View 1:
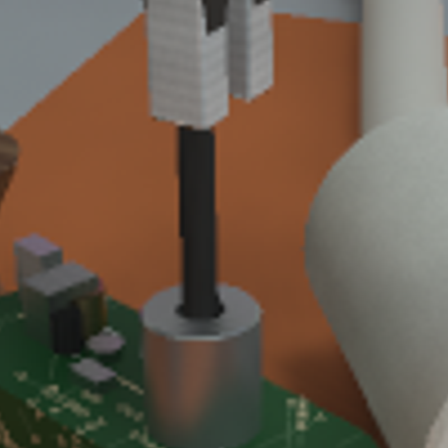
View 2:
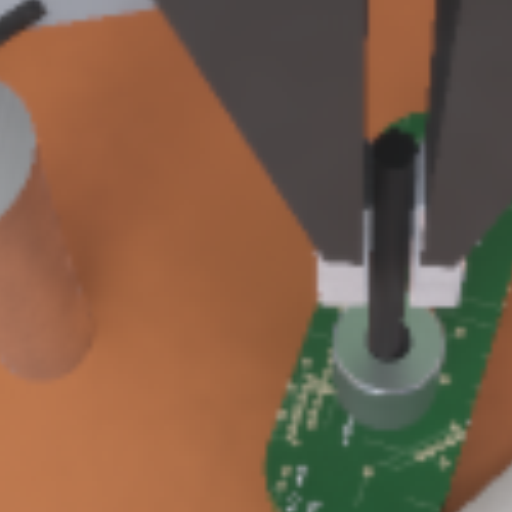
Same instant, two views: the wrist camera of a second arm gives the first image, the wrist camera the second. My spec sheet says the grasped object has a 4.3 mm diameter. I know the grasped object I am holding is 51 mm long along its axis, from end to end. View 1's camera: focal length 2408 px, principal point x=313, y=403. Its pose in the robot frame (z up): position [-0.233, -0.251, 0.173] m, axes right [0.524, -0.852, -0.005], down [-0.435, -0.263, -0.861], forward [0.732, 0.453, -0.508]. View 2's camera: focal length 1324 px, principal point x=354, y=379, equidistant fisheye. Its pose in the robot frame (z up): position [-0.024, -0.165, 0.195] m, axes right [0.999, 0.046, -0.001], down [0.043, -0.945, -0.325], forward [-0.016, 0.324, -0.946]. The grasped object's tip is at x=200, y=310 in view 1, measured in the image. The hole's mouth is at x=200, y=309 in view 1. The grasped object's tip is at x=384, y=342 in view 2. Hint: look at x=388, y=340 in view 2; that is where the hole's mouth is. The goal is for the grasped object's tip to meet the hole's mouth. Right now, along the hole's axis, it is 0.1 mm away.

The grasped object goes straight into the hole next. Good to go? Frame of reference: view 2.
Yes. It's lined up and straight, so guide it straight in.
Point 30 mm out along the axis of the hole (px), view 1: x=193, y=78
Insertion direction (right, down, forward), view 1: [0.00, 0.86, 0.51]
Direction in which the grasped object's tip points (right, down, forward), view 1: [0.00, 0.86, 0.51]
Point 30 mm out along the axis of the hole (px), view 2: x=395, y=242
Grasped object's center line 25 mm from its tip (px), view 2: x=388, y=263
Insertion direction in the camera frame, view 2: [0.00, 0.32, 0.95]
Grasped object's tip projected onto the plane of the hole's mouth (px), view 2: x=384, y=343
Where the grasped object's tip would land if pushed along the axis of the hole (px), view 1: x=200, y=311
